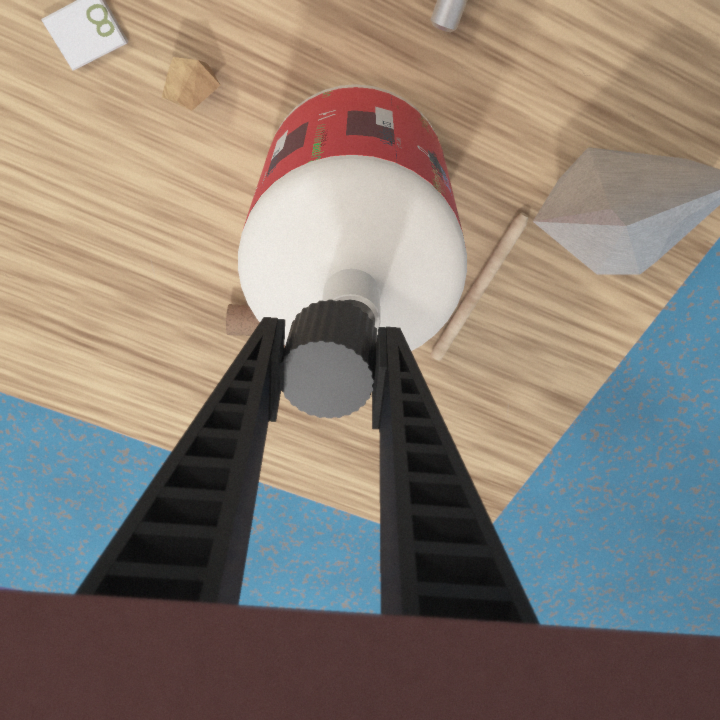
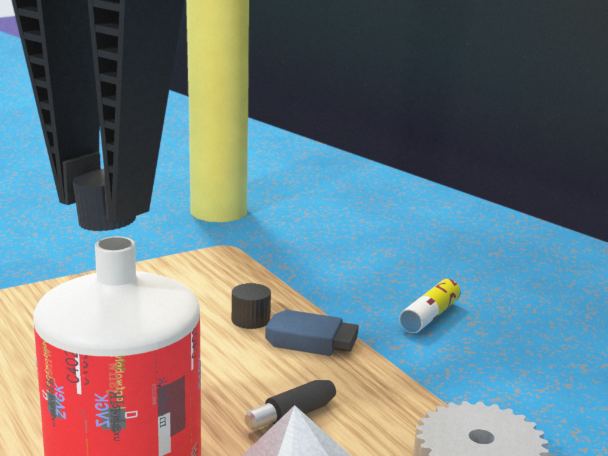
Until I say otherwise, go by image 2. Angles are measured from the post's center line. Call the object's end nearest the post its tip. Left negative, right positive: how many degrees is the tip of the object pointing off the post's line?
4.4°
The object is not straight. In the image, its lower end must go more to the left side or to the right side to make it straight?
left
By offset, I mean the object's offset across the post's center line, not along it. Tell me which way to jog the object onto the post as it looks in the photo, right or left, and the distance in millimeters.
Right, 2.5 millimeters
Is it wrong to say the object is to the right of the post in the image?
Yes
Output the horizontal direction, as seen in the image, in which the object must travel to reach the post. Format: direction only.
right
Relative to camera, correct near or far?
Near
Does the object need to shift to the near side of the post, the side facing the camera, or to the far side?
near
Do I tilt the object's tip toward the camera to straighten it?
No.
